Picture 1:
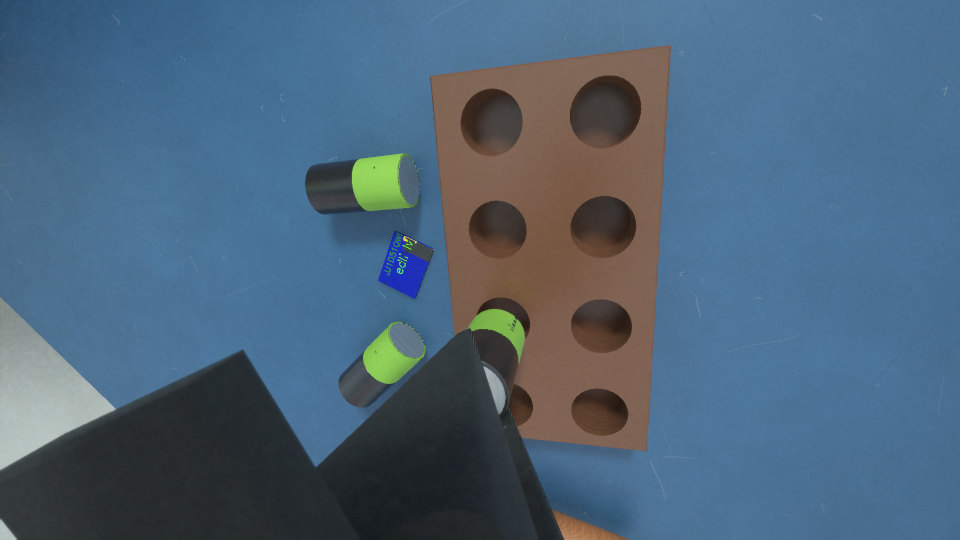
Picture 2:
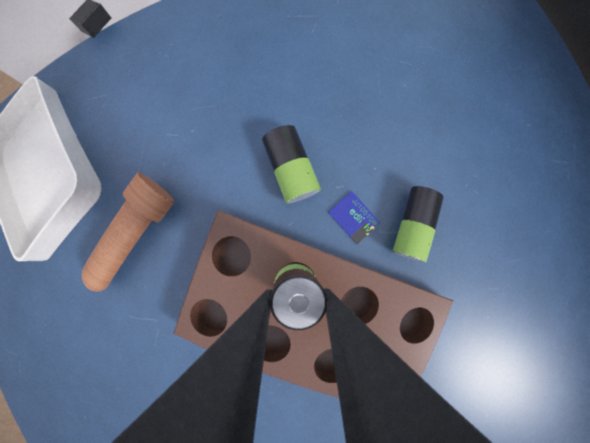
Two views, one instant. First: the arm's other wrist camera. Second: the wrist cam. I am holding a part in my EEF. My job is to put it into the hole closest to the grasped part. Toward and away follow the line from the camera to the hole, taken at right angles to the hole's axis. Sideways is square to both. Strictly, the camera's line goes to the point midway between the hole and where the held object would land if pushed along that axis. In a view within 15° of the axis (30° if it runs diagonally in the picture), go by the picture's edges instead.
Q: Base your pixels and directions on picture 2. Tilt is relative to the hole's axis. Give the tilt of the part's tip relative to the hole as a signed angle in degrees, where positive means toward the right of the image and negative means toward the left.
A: -2°
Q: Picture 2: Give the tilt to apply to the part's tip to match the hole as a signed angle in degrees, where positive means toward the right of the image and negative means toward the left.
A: +2°
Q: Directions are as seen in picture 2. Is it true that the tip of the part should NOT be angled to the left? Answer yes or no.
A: yes
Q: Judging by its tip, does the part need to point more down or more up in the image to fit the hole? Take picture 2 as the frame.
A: down
